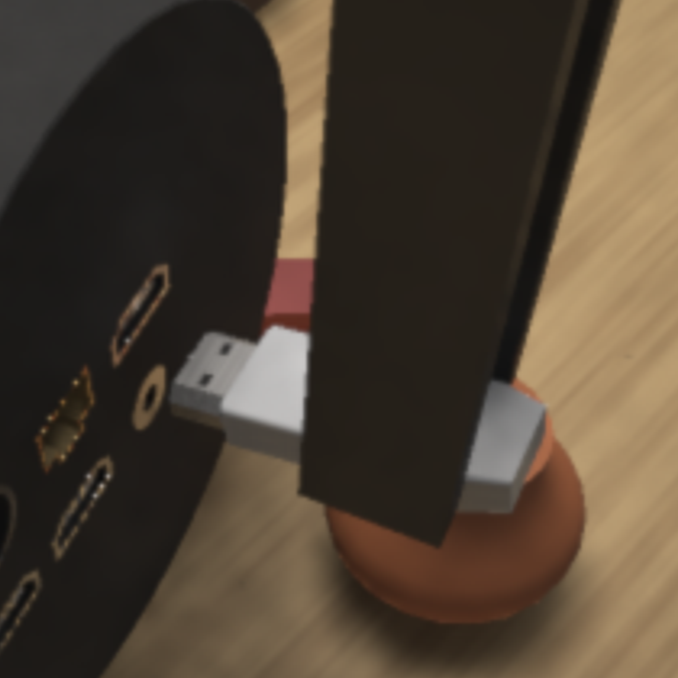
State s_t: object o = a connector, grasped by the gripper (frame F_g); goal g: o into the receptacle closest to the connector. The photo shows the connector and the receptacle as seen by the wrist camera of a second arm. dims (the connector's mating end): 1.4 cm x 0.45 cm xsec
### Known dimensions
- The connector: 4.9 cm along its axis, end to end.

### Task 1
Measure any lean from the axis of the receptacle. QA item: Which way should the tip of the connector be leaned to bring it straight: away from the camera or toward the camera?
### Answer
The tip should be leaned 8° toward the camera.
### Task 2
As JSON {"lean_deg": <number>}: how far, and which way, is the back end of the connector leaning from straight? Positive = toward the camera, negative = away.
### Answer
{"lean_deg": 8}
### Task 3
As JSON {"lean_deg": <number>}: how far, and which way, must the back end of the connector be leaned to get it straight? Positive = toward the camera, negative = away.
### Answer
{"lean_deg": -8}
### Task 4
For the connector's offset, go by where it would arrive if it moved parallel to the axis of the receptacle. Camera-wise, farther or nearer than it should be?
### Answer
Farther
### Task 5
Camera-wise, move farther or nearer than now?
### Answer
Nearer
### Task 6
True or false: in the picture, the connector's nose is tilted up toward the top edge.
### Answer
False
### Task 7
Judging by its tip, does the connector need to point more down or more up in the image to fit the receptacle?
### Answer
up
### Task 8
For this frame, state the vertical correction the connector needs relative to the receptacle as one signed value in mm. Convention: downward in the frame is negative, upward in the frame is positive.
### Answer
+5 mm
